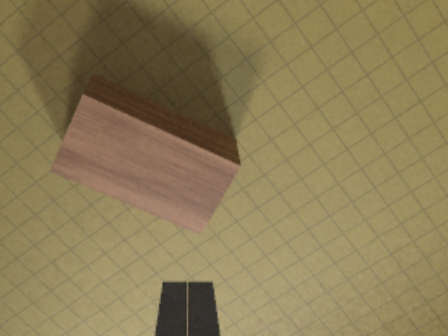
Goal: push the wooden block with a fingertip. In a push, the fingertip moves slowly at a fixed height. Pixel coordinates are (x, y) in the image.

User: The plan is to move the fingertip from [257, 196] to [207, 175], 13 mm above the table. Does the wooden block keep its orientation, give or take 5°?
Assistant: Yes.

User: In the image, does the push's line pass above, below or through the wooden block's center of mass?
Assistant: Through it

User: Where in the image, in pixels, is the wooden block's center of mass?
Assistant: [147, 154]
